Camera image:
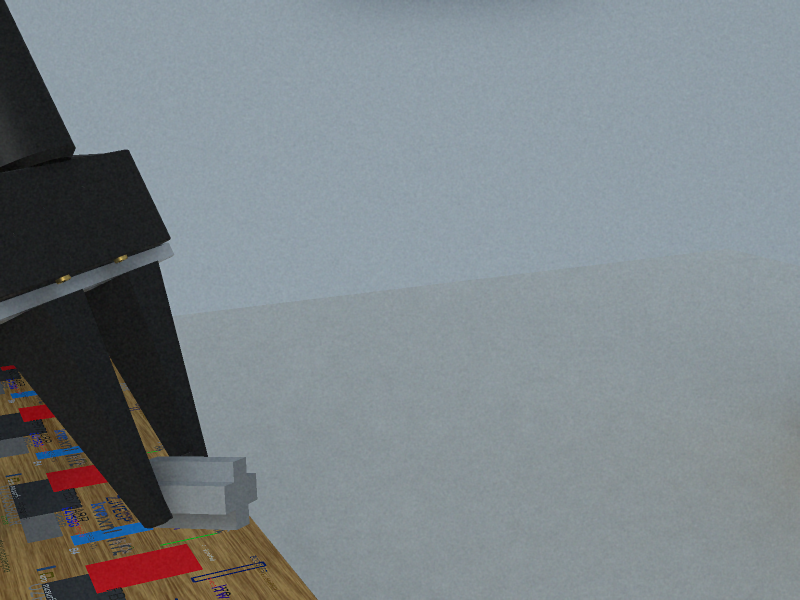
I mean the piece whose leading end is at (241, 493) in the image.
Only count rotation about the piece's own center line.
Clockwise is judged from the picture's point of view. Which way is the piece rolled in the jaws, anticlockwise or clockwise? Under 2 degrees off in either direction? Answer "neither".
clockwise
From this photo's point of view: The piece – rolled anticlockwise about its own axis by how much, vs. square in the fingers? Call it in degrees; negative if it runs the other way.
-11
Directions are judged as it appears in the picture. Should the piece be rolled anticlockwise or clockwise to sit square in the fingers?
anticlockwise
